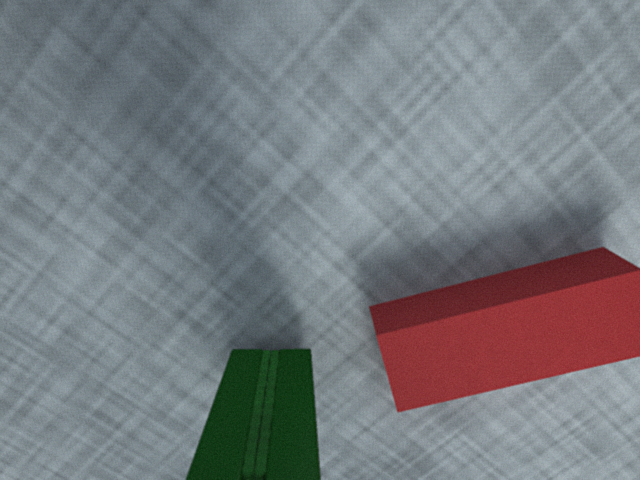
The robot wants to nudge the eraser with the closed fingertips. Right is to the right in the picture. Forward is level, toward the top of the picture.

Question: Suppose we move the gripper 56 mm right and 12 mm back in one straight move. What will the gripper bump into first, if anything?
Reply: The eraser

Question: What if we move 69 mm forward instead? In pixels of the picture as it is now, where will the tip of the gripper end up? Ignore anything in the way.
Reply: (258, 105)
